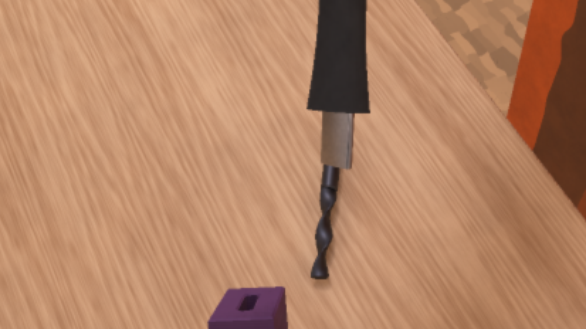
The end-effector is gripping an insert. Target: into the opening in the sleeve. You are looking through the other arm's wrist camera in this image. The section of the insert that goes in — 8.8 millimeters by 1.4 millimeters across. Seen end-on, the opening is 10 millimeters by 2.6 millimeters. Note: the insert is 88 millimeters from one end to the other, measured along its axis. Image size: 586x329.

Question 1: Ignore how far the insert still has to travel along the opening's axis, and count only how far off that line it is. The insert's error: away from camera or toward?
Away from the camera.
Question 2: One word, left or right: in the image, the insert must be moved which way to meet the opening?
left
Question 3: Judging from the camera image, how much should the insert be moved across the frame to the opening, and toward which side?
17.6 mm toward the left
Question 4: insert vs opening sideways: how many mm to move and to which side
17.6 mm, left
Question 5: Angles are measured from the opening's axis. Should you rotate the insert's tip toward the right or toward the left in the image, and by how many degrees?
Toward the right, 5.4°
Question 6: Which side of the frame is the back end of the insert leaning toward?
Right
